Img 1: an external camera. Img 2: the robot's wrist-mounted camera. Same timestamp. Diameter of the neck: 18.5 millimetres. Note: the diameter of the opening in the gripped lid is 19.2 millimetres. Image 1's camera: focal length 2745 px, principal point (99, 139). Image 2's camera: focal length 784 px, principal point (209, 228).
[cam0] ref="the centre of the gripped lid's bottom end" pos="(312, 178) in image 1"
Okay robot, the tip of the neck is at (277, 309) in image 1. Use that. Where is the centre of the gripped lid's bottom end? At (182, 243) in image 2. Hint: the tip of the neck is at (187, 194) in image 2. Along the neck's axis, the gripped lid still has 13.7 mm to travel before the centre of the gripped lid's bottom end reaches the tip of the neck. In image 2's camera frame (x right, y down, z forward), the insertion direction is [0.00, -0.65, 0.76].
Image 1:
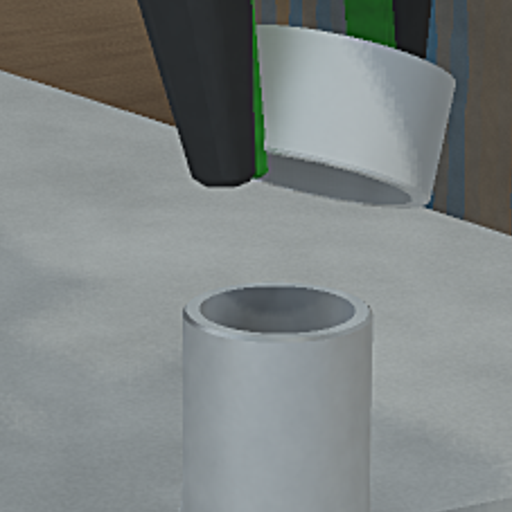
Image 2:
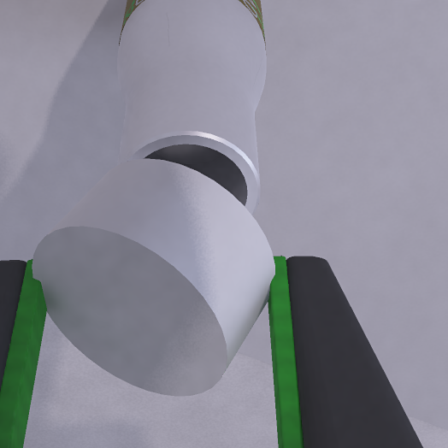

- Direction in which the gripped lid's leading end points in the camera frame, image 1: [-0.23, 0.96, -0.15]
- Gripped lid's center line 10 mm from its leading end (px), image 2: (135, 304)
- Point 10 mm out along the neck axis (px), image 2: (185, 246)
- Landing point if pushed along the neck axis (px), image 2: (185, 170)
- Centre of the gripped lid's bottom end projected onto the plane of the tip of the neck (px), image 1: (311, 315)
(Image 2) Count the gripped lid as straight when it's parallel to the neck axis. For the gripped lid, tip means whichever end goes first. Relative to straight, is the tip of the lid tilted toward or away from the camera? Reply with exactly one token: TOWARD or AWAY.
TOWARD
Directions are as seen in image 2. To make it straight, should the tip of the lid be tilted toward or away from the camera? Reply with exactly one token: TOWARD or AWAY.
AWAY
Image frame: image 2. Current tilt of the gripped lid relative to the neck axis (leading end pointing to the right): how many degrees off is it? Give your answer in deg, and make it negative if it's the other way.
26.6
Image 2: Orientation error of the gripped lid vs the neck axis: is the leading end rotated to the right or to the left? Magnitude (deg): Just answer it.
Right, 26.6°
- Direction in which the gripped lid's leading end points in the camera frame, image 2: [0.45, -0.60, 0.66]
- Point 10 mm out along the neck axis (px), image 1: (278, 210)
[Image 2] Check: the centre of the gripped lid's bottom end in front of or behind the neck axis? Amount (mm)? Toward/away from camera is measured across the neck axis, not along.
In front, 3.7 mm
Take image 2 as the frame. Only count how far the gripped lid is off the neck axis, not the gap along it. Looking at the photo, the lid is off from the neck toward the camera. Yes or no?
Yes
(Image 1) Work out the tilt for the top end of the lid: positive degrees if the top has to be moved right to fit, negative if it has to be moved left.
-12.0°
